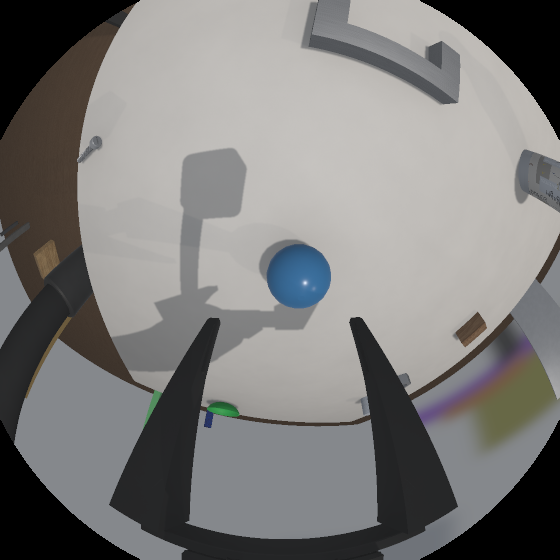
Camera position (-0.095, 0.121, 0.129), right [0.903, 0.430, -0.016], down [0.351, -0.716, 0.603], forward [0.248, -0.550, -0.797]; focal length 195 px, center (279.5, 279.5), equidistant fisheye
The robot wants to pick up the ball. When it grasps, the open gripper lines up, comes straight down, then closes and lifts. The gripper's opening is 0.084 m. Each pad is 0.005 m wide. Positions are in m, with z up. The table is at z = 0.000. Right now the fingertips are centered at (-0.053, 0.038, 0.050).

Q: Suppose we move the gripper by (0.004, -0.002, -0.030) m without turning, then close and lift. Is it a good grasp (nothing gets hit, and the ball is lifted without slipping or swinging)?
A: No

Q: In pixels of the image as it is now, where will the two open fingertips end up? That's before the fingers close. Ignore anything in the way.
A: (233, 293) and (342, 293)

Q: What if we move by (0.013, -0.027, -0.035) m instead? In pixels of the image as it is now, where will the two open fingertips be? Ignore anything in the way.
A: (236, 313) and (332, 312)

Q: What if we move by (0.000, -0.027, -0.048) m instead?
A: (225, 298) and (317, 297)

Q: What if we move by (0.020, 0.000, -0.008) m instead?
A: (250, 320) and (367, 318)

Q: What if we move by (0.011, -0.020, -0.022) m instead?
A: (234, 318) and (338, 317)

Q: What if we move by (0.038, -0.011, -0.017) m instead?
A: (268, 327) and (370, 324)

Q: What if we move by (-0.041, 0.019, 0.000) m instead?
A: (163, 277) and (310, 275)

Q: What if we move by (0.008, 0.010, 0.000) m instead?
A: (235, 314) and (367, 312)
